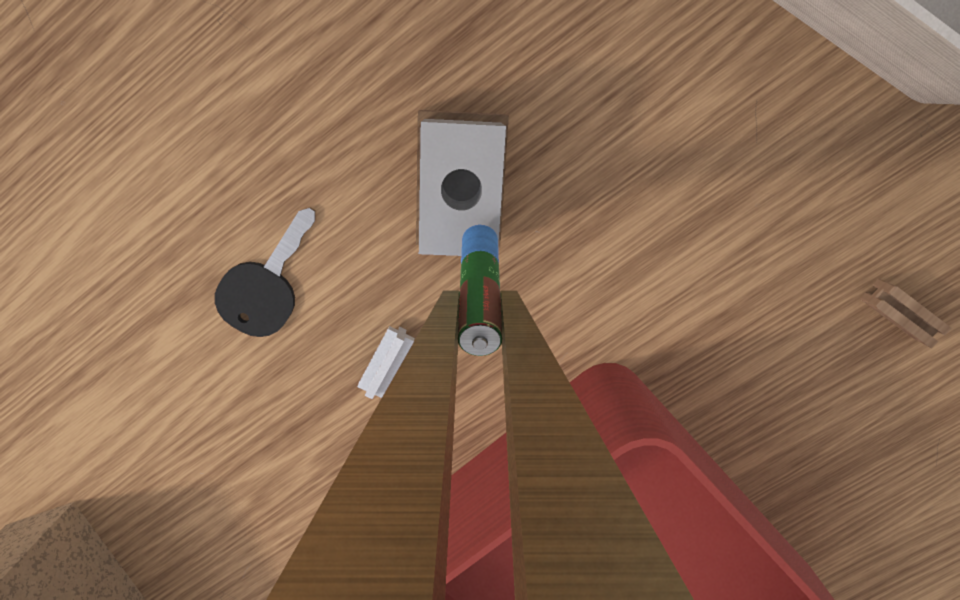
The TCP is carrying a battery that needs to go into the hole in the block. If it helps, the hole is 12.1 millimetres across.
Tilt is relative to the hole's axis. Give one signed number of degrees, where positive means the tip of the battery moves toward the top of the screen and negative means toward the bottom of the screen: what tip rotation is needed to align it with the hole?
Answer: -19
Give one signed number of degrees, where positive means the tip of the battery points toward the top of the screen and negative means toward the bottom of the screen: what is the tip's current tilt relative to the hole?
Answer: 19
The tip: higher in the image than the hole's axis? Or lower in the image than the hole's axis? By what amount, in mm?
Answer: Lower, 13.7 mm
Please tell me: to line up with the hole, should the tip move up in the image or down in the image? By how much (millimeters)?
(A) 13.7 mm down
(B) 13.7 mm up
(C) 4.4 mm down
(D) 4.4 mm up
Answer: B
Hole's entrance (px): (461, 190)
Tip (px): (479, 239)
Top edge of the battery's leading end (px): (479, 224)
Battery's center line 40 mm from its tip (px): (479, 329)
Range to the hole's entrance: 17.3 cm
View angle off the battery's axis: 33 degrees
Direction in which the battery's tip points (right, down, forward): [0.00, -0.62, 0.78]
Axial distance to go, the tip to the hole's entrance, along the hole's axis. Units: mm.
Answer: Can't tell exactly from nearly end-on: about 0 to 13 mm. A look from the side would settle it.
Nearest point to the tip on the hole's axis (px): (461, 192)
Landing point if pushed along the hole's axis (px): (479, 235)
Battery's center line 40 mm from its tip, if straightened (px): (485, 281)
